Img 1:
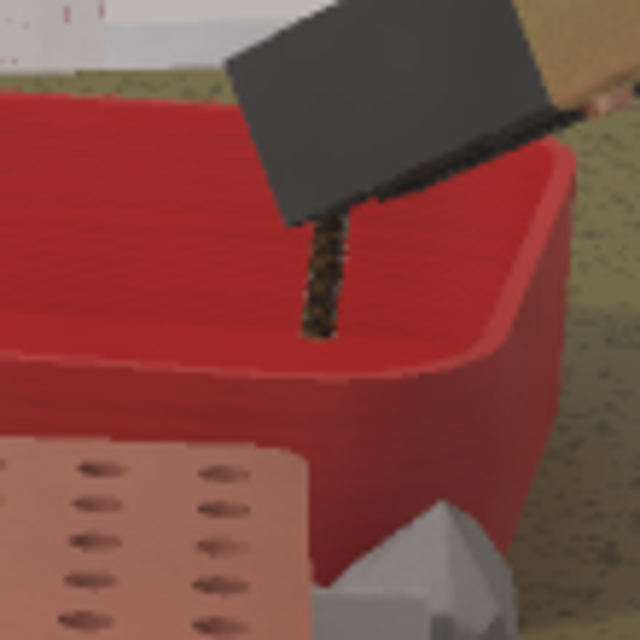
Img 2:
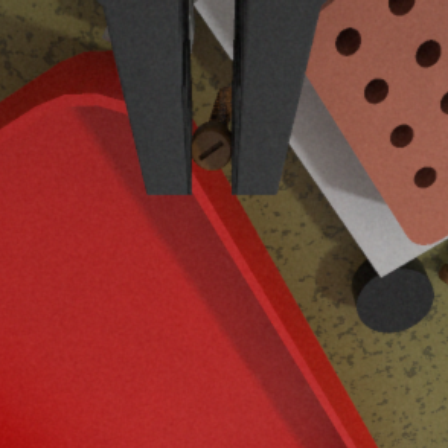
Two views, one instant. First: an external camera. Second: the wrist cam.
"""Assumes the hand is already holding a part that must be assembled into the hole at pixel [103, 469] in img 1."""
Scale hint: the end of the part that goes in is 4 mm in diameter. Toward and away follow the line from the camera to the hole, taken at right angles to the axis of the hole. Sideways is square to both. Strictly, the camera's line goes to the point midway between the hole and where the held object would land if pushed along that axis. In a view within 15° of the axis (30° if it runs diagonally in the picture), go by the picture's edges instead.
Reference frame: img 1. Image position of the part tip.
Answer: [316, 337]
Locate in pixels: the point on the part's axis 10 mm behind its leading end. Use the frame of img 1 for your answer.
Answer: [328, 243]
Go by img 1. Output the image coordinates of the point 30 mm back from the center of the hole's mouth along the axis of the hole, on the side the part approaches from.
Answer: [116, 180]
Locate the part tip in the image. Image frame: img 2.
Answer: [226, 96]
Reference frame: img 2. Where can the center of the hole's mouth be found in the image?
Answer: [376, 91]
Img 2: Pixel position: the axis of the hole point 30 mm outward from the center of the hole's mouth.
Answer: [405, 146]
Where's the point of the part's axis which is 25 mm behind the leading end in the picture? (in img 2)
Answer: [212, 143]
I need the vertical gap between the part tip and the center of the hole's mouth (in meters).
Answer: 0.0078 m
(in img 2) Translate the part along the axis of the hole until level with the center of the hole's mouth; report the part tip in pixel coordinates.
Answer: [226, 83]
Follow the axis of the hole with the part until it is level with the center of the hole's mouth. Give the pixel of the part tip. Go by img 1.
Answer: [312, 409]
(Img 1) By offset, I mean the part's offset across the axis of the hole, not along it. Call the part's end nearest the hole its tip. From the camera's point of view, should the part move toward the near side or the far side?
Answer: Toward the near side.
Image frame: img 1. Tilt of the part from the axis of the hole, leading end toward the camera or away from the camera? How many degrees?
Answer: toward, 5°
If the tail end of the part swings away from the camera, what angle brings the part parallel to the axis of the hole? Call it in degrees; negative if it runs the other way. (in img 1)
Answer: -5
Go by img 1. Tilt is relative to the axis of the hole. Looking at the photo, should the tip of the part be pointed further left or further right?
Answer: It should be pointed further right.
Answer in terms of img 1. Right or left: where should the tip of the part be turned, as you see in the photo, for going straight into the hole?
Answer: right
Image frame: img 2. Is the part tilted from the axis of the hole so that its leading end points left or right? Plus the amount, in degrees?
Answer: right, 6°
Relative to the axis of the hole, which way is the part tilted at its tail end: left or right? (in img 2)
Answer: left
